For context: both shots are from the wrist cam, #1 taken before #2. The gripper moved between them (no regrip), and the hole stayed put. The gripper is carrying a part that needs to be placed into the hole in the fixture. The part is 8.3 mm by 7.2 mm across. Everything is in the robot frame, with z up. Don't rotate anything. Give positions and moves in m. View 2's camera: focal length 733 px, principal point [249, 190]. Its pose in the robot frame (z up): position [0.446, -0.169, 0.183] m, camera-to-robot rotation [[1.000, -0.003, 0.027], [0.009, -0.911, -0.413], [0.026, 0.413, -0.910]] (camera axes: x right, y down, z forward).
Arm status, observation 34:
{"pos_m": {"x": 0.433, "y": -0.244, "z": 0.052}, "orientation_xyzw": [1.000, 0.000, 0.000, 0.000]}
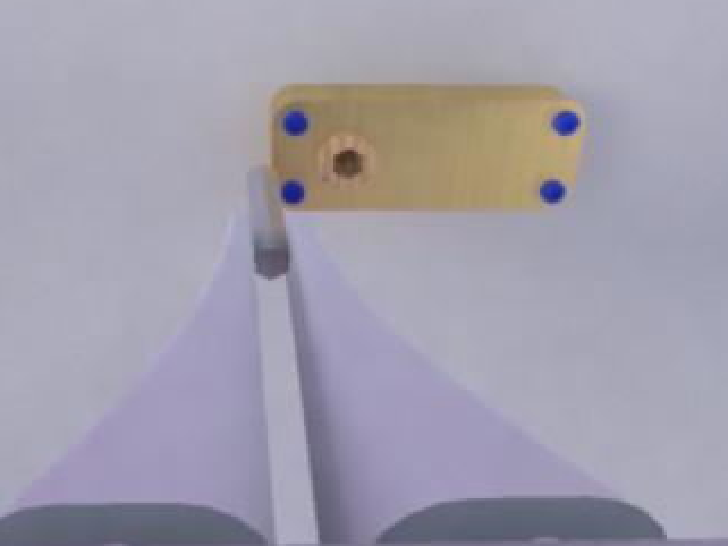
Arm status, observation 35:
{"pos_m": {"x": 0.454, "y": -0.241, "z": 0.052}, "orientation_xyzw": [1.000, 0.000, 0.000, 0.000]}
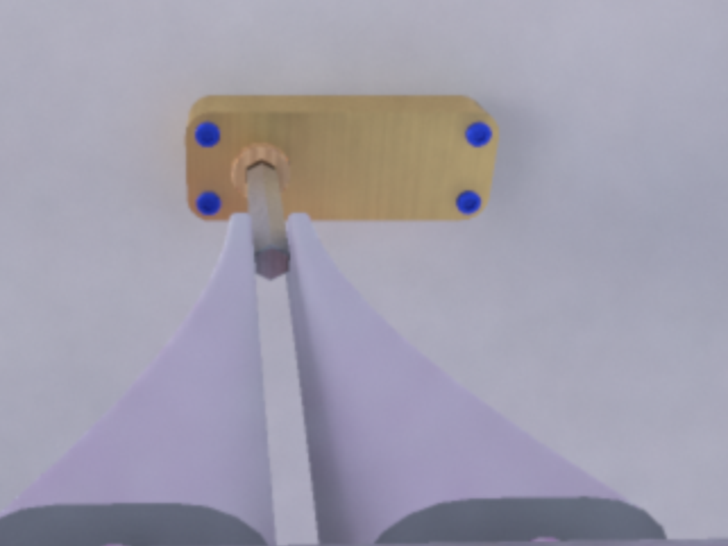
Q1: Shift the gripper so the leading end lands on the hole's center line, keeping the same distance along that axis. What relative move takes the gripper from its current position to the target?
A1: {"x": 0.000, "y": 0.000, "z": 0.000}
